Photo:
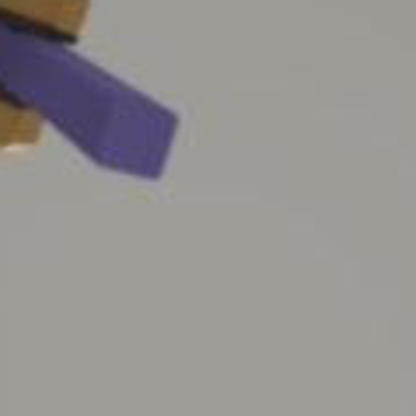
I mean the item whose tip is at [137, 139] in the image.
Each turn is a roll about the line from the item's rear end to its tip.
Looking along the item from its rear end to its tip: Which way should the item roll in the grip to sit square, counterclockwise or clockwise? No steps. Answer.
Counterclockwise
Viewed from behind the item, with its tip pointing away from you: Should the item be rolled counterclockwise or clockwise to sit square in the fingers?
Counterclockwise
